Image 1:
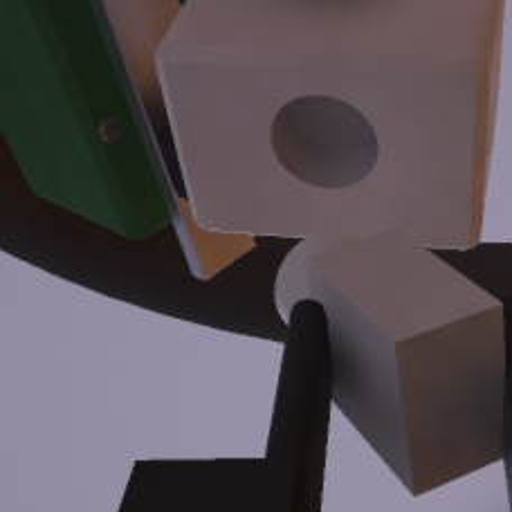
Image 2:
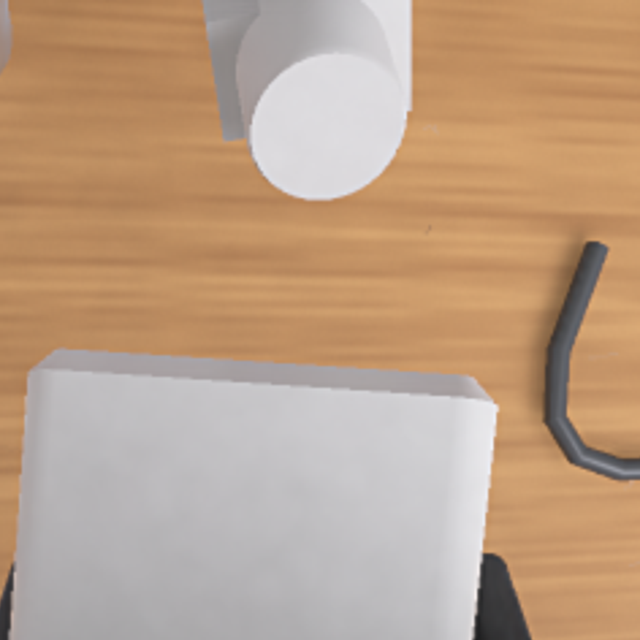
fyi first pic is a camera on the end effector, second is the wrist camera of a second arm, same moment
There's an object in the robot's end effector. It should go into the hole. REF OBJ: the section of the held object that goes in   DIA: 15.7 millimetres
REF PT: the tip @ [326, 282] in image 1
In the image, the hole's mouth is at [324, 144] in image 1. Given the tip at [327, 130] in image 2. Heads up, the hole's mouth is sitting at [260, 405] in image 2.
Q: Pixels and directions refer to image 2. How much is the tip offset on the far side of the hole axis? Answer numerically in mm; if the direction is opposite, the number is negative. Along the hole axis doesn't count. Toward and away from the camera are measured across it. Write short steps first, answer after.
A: Image 2: tip at [327, 130], hole at [260, 405]
Image 1: tip at [326, 282], hole at [324, 144]
Let g be the gap along the axis, d the offset away from image 2's camera, and s the offset to the right in image 2
s ≈ 4.0 mm
In image 2 it looks 26.3 mm out along the axis: 0.99 g - 0.13 d = 26.3
In image 1 it looks 6.3 mm across the axis (right is positive): 0.88 d + 0.48 s = 6.3
Solving: g = 27.2 mm, d = 5.0 mm
Answer: 5.0
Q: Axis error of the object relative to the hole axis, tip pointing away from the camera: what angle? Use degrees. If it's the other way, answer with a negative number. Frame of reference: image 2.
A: -39
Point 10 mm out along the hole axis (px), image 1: [310, 183]
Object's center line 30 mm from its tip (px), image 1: [435, 384]
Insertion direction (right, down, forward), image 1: [0.14, -0.75, 0.65]
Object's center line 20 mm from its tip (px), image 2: [301, 22]
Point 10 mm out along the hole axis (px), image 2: [270, 296]
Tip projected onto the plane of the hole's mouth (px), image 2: [301, 415]
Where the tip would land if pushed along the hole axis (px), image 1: [360, 164]
